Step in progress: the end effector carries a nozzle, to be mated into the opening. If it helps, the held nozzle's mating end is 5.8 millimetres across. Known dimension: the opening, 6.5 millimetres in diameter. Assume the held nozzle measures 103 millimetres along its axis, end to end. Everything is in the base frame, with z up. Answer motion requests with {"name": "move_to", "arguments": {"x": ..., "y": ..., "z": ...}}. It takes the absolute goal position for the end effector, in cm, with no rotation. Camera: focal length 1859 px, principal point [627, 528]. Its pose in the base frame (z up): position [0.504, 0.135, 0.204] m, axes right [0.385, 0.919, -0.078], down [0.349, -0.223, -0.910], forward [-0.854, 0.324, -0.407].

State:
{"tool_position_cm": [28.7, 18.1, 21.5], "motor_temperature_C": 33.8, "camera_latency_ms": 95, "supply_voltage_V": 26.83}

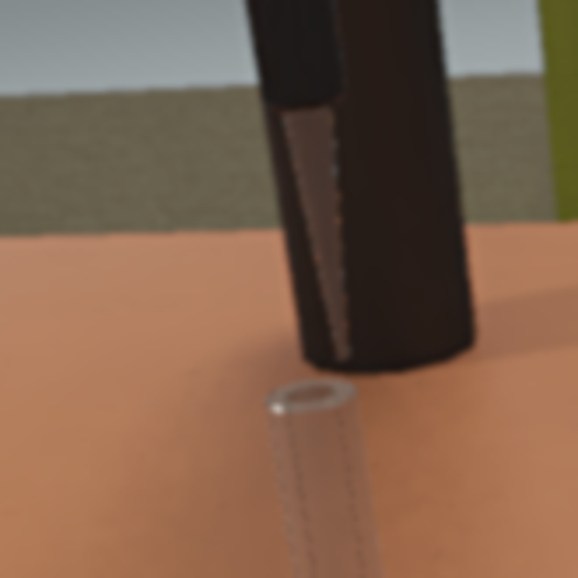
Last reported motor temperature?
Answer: 33.8 C
